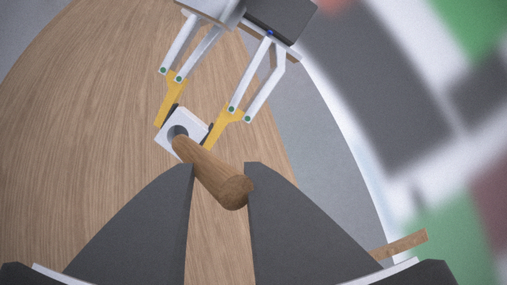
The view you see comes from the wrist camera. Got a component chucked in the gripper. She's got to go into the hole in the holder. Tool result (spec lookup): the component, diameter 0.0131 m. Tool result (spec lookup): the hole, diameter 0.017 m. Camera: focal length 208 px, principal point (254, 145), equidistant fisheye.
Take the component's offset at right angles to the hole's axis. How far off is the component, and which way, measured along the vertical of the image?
2.2 mm toward the bottom
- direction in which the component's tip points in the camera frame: [-0.55, -0.22, 0.81]
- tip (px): (181, 144)

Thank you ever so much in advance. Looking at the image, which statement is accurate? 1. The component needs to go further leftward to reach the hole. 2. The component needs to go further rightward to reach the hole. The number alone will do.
1

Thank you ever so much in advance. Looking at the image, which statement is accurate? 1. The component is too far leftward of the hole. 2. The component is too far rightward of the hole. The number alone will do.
2
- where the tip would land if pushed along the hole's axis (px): (184, 138)

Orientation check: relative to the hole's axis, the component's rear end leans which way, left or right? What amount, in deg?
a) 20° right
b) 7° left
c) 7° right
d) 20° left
a

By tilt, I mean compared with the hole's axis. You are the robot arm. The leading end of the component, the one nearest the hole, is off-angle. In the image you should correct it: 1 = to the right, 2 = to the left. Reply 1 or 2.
1
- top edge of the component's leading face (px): (180, 134)
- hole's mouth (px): (177, 136)
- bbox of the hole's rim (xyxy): [166, 124, 188, 147]
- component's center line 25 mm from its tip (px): (192, 154)

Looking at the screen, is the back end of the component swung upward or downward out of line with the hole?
downward

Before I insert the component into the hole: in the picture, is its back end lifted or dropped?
Dropped
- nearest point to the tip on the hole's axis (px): (173, 141)
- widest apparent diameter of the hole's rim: 23 px
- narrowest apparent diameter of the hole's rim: 22 px
